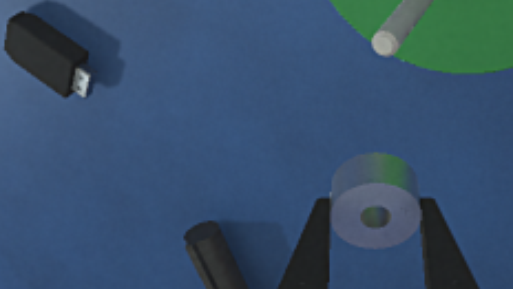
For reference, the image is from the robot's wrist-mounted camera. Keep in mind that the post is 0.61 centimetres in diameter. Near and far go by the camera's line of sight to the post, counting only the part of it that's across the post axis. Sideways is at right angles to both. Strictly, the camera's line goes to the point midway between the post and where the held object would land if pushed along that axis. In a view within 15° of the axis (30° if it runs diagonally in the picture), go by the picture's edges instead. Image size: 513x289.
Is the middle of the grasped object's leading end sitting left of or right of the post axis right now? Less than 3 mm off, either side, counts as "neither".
Right
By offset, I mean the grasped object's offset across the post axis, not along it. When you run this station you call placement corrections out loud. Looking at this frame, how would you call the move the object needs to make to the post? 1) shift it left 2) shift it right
1
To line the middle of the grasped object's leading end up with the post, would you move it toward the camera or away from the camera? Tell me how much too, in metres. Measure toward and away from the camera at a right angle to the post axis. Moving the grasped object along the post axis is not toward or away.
Toward, 0.0242 m
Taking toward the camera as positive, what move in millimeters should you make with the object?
24.2 mm
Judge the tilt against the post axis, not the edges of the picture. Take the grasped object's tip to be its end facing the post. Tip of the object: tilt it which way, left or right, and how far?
20.3° to the right
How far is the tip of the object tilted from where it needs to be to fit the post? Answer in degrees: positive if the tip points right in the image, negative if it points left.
-20.3°
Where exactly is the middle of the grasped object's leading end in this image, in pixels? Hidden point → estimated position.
[374, 185]
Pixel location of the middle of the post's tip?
[383, 45]
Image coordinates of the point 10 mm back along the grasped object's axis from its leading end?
[375, 215]
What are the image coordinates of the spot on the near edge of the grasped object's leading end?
[394, 155]
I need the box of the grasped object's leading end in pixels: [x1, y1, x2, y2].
[331, 151, 418, 216]
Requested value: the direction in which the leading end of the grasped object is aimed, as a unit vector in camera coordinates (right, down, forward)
[0.00, -0.43, 0.90]
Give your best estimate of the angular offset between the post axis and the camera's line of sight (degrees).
31.9°
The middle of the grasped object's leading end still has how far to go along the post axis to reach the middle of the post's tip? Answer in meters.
0.0125 m
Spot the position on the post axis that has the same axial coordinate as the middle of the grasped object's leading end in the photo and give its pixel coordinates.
[363, 70]
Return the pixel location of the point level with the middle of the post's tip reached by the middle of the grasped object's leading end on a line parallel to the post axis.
[392, 156]
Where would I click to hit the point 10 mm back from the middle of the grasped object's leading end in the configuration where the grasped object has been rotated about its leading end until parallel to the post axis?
[359, 211]
